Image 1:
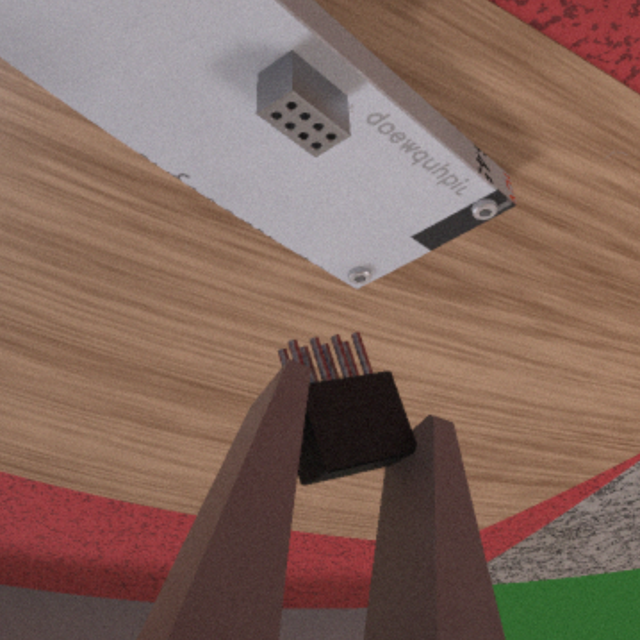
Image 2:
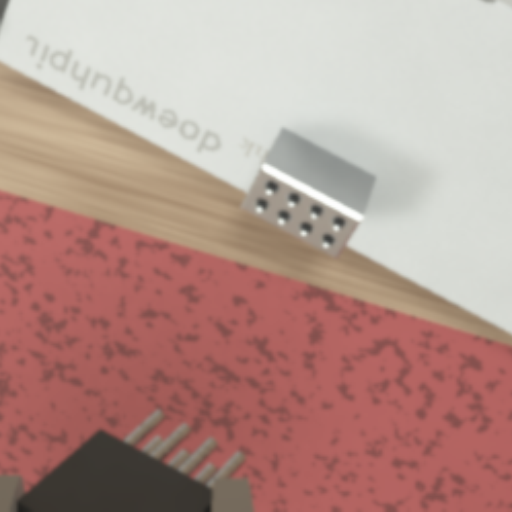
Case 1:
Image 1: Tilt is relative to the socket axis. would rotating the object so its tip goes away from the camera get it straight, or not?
yes
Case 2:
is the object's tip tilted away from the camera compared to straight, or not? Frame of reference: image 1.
no
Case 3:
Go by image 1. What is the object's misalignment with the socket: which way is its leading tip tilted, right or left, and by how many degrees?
Left, 13.0 degrees
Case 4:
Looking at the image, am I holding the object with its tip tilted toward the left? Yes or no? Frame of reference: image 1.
Yes
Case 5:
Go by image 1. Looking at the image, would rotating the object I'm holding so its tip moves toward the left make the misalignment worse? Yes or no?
Yes
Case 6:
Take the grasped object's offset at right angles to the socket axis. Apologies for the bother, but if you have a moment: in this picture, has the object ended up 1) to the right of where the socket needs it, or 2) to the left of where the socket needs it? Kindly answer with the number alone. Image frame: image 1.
1
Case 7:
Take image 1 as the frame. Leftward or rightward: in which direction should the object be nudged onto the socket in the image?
Leftward
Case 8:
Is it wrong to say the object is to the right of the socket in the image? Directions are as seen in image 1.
No
